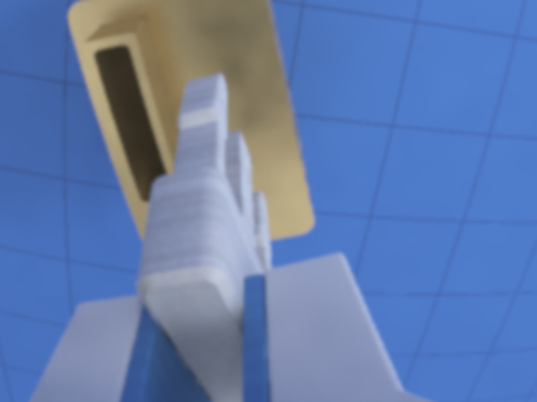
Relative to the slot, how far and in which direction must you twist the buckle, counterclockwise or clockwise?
Twist it 3° clockwise.
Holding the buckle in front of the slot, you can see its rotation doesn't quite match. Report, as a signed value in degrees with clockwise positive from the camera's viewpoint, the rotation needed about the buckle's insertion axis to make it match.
+3 degrees
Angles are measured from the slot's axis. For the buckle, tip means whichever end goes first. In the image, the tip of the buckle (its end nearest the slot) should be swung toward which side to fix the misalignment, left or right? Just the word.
right
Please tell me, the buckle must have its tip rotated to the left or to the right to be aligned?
To the right.
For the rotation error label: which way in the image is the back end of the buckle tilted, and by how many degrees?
Right, 4°
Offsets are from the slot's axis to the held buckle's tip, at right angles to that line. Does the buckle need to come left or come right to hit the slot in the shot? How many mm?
Left, 17.5 mm
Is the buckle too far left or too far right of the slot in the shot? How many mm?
Right, 17.5 mm
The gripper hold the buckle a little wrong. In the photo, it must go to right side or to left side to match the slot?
Left side
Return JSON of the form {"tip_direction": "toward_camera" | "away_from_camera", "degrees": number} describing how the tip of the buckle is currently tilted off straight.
{"tip_direction": "toward_camera", "degrees": 7}
